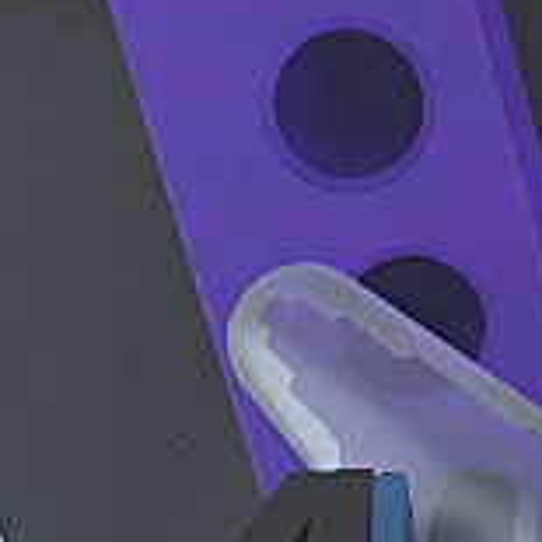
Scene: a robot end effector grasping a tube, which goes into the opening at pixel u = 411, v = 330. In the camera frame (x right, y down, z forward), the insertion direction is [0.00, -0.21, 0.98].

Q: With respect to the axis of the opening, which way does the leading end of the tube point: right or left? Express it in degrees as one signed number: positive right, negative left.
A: -19.9
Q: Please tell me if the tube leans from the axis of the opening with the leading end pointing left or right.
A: Left
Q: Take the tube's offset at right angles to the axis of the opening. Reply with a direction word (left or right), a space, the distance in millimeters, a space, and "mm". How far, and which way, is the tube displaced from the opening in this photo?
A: left 7.2 mm
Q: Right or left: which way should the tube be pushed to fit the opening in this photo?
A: It should be pushed to the right.
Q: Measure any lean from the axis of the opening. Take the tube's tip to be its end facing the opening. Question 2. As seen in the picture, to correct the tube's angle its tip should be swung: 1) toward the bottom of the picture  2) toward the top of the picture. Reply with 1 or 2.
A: 2
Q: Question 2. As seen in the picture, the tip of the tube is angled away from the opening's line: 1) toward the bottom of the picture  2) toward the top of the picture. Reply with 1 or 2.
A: 1
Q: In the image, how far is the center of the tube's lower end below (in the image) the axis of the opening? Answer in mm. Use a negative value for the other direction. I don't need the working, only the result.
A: -5.9
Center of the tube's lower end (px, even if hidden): (301, 335)
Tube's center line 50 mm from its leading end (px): (470, 491)
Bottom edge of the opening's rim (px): (412, 401)
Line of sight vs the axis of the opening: 14.5 deg
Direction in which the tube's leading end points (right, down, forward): [-0.34, -0.16, 0.93]
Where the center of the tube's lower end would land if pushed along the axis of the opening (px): (339, 272)
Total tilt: 20.0 deg
